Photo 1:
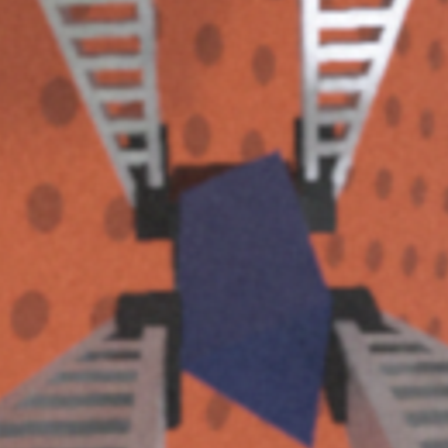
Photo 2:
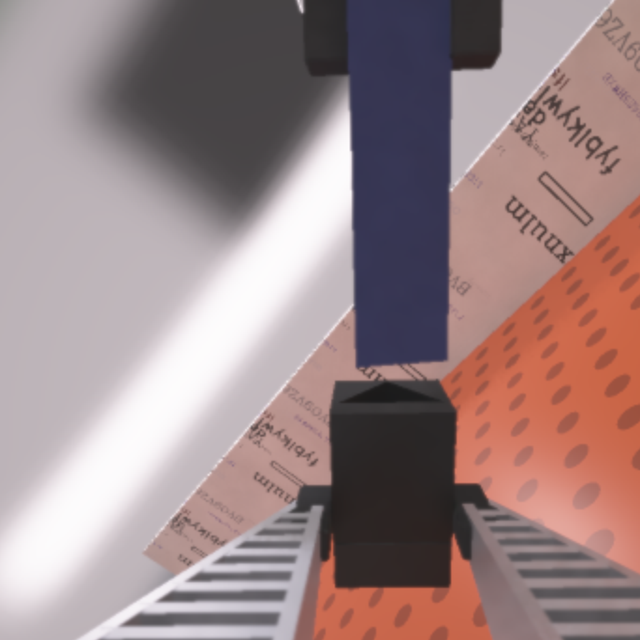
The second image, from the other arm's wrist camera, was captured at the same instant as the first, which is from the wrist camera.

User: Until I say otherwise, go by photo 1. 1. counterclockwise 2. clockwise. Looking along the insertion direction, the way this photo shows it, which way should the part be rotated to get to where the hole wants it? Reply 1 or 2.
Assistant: 2
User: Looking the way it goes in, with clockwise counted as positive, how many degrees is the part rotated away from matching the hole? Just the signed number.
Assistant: -23
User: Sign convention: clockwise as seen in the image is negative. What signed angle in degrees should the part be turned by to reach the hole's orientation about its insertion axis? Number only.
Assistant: -23
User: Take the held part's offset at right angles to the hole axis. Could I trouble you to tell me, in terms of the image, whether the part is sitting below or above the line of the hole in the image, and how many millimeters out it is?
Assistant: Above, 19.1 mm
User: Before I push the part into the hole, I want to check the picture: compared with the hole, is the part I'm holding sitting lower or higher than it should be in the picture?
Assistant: higher
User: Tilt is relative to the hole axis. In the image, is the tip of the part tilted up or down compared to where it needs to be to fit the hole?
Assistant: up
